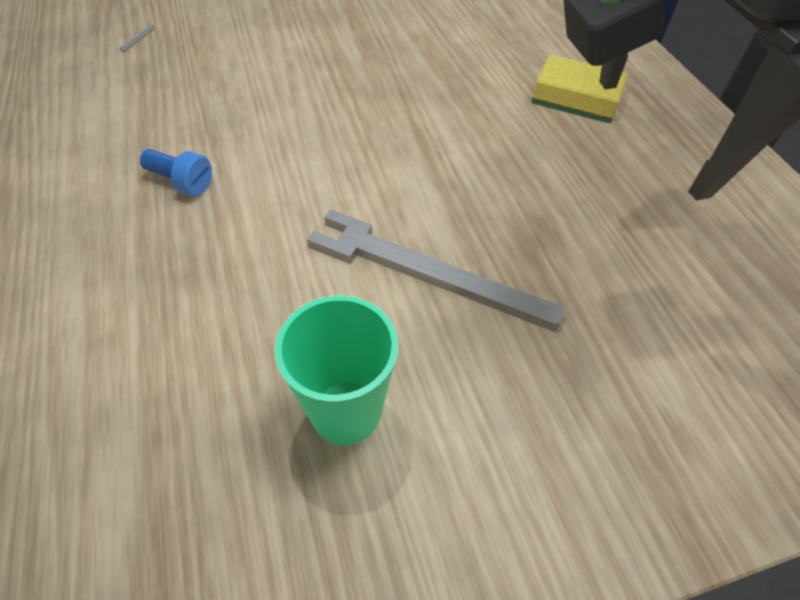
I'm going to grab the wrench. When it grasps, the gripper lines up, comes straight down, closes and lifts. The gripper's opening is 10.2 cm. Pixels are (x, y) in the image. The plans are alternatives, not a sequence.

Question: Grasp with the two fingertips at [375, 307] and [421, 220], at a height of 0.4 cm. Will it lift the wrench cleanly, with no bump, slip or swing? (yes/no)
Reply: yes

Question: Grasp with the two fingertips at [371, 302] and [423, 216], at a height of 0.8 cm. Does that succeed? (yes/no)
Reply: yes

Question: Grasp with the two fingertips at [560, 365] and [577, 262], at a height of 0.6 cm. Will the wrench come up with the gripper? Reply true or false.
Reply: false

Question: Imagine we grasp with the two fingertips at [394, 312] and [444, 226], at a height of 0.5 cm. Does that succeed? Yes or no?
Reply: Yes

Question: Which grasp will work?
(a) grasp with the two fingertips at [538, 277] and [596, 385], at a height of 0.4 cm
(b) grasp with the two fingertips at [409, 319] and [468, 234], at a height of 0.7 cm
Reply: (b)
